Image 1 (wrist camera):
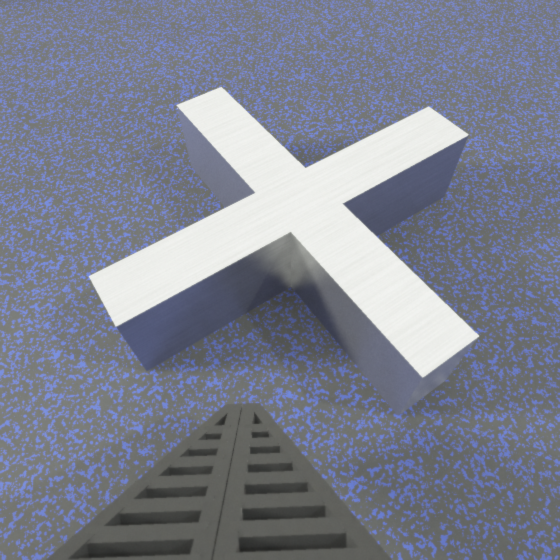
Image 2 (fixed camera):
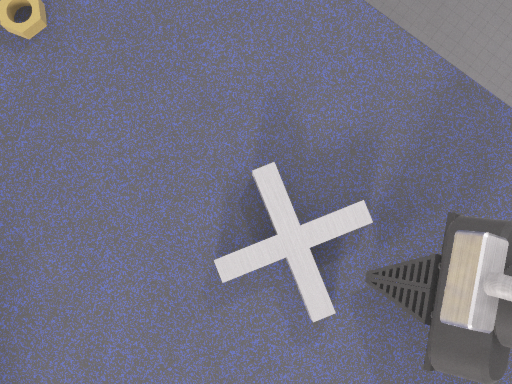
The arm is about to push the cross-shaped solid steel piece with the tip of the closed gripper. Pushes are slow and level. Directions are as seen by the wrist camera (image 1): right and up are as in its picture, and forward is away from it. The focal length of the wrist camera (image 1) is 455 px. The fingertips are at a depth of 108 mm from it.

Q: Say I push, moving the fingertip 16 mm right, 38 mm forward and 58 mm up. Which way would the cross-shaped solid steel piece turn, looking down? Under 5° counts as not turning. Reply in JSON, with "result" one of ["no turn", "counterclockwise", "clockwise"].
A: {"result": "no turn"}

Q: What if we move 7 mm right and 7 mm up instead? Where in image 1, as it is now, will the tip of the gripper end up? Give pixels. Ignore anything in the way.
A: (274, 401)

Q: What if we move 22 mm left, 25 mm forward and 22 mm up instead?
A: (176, 327)

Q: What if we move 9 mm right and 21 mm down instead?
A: (283, 518)
